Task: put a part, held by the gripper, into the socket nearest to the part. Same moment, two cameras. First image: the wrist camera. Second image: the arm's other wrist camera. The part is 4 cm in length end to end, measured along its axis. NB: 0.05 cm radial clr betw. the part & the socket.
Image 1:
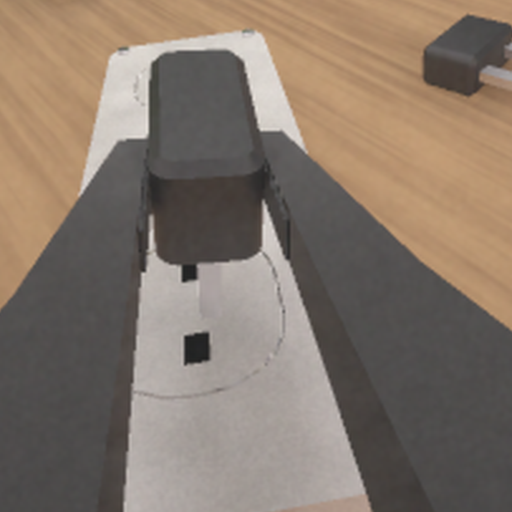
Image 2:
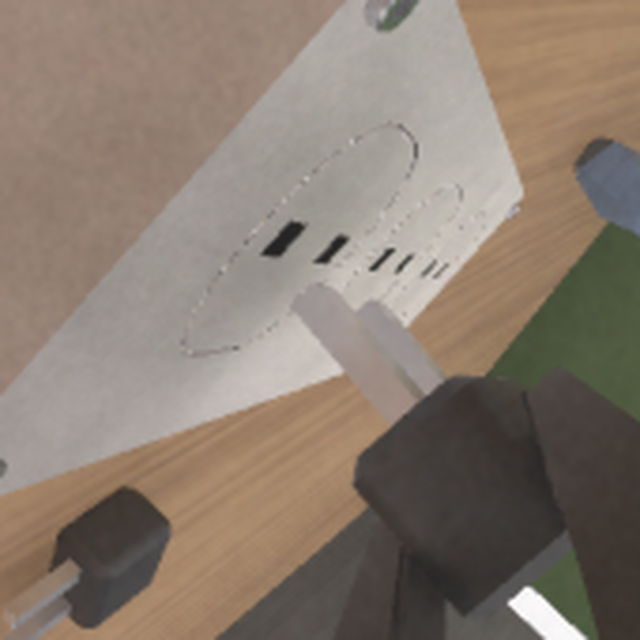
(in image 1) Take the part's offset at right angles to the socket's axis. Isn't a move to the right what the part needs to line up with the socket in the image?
No

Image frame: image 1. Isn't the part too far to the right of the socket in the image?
Yes

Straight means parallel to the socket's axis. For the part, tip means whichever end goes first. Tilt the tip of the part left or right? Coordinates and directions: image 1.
Right

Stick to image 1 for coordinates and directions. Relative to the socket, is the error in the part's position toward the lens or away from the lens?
Away from the lens

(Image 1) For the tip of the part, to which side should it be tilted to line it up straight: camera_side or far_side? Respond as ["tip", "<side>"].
["tip", "camera_side"]

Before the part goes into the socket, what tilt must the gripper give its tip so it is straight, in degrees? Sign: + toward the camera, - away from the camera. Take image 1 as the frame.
+8°

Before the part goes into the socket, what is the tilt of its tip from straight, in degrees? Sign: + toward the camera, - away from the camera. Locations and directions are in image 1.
-8°
